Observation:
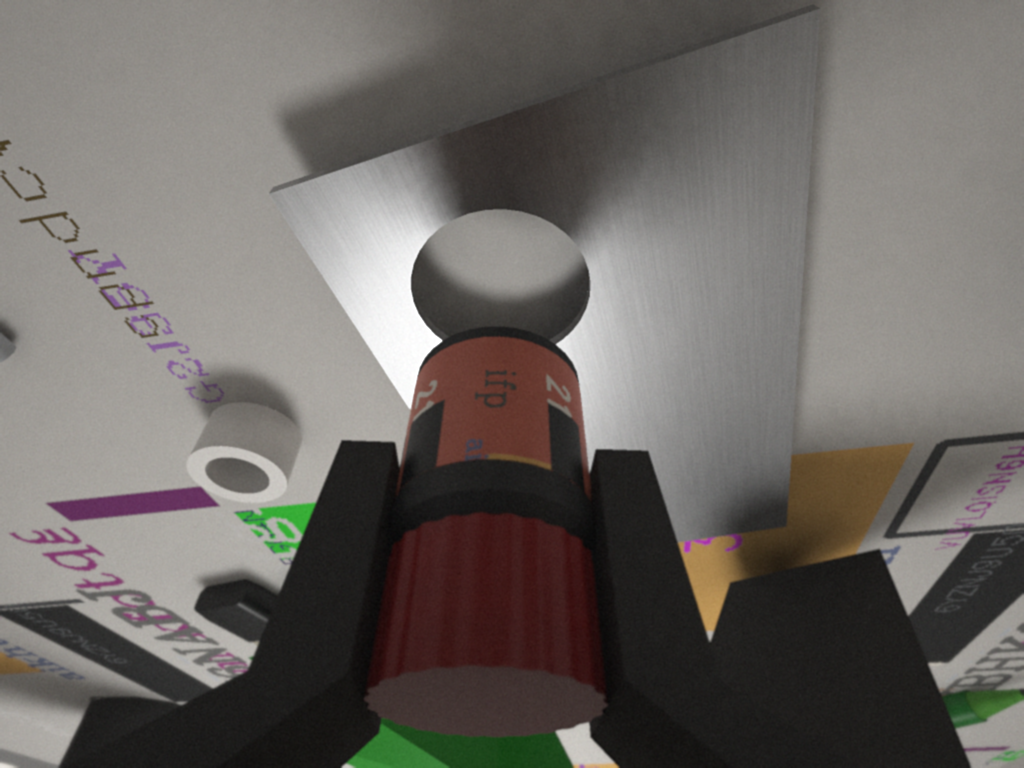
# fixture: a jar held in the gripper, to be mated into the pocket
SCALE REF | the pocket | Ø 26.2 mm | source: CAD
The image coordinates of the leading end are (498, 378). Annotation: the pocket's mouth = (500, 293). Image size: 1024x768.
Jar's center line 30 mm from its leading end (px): (489, 609)
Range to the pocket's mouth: 8.2 cm
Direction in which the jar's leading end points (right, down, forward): [0.01, -0.71, 0.70]
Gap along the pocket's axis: 15.8 mm
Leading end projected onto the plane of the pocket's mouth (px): (500, 304)
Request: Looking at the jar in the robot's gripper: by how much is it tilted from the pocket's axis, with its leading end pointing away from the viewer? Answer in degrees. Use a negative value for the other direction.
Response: 0
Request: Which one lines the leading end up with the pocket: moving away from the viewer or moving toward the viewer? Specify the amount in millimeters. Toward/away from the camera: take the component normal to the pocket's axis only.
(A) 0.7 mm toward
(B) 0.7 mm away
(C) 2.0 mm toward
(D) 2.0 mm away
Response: C
